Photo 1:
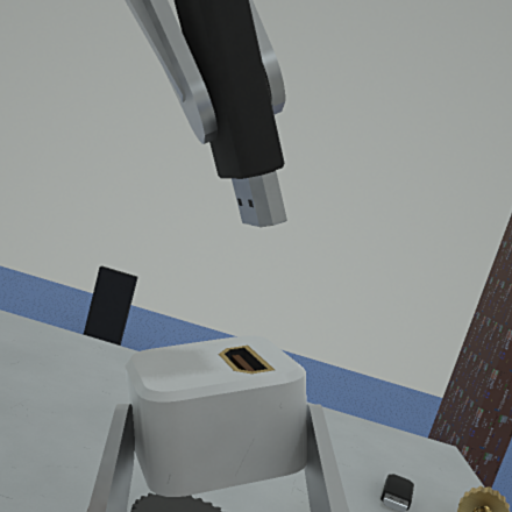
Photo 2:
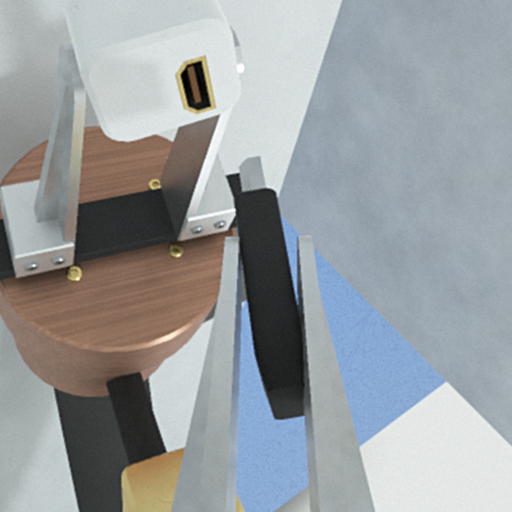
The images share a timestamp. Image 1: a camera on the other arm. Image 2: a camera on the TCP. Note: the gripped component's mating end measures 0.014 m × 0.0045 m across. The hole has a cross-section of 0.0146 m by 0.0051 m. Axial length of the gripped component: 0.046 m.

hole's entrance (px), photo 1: [243, 359]
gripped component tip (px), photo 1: [262, 222]
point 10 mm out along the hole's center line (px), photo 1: [240, 310]
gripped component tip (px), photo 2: [253, 179]
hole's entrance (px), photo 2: [195, 87]
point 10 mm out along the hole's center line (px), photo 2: [207, 119]
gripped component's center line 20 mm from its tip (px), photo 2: [266, 263]
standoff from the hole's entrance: 27 mm
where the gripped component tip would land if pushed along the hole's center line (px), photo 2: [215, 88]
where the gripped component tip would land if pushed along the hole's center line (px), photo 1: [267, 359]
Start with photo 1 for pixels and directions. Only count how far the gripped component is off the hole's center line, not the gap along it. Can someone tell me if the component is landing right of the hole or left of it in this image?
It's landing right of it.
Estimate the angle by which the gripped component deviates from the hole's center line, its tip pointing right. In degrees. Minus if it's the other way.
11
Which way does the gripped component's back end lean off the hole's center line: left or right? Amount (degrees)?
11° left
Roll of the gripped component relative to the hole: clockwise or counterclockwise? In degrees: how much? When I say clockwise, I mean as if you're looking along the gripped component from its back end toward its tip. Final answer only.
1° counterclockwise
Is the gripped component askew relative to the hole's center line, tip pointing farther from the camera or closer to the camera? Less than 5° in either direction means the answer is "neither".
neither
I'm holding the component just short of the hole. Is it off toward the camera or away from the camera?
It's off toward the camera.
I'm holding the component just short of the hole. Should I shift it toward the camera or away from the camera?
I should shift it away from the camera.
